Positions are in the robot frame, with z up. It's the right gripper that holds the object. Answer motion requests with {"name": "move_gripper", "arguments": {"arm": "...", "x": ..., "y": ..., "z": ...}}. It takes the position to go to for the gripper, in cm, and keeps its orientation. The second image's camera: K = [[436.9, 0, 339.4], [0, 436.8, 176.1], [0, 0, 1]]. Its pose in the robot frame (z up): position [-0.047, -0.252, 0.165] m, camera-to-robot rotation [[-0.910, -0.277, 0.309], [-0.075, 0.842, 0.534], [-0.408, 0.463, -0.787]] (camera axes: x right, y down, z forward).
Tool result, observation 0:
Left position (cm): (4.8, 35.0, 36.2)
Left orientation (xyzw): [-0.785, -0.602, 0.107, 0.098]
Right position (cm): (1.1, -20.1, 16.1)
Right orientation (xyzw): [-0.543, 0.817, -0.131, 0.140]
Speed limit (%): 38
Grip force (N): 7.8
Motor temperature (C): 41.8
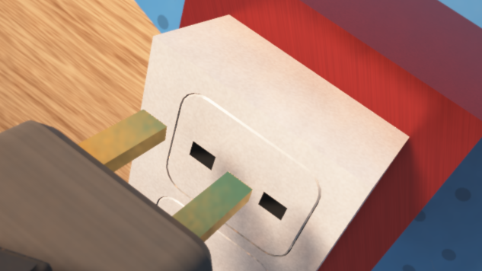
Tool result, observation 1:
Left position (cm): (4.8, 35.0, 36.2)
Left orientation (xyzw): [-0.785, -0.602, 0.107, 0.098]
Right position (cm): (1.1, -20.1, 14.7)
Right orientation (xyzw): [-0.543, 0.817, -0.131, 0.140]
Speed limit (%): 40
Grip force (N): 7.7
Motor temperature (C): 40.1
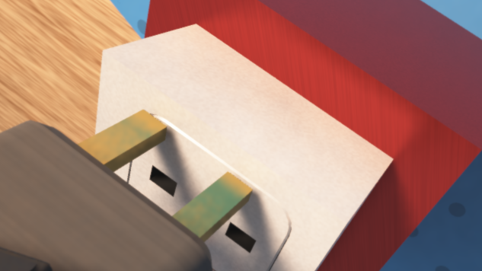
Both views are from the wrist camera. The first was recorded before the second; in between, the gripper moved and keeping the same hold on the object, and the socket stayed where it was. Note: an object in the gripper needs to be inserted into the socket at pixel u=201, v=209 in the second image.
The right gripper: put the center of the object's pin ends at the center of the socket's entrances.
{"name": "move_gripper", "arguments": {"arm": "right", "x": 1.2, "y": -18.6, "z": 14.6}}
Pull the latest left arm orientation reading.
[-0.785, -0.602, 0.107, 0.098]
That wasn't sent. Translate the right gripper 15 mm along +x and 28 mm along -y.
{"name": "move_gripper", "arguments": {"arm": "right", "x": 2.6, "y": -22.9, "z": 14.7}}
